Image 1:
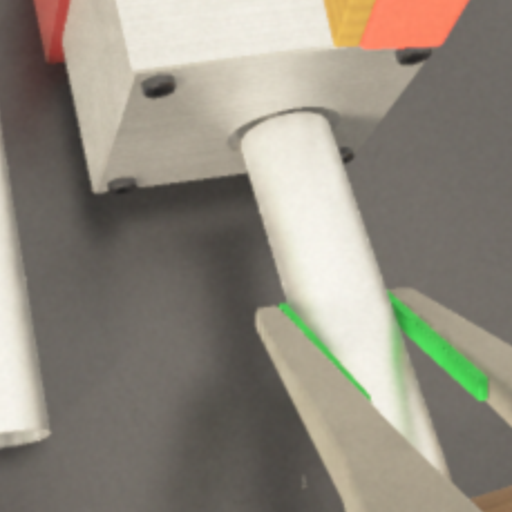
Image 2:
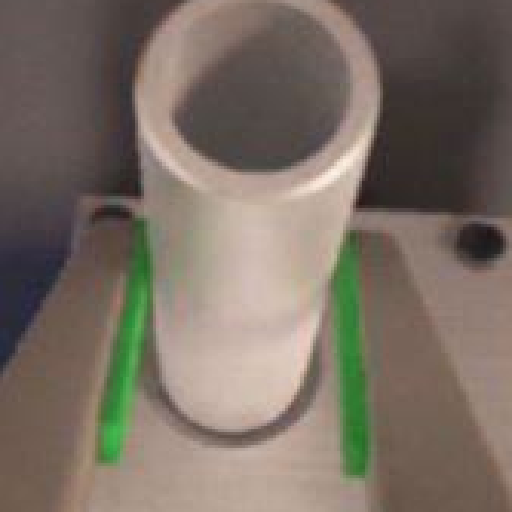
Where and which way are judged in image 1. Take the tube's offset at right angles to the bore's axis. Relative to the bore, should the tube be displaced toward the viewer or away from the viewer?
Away from the viewer

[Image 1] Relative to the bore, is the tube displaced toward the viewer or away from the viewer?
Toward the viewer

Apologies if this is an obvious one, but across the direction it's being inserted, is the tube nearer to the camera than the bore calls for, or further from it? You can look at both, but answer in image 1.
nearer

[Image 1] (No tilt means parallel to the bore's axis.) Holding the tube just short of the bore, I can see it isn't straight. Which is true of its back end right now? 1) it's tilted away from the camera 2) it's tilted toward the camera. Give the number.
2

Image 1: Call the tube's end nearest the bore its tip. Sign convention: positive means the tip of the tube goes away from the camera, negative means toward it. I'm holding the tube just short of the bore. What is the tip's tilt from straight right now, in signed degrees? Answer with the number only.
8

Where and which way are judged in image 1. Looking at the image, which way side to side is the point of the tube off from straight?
Left
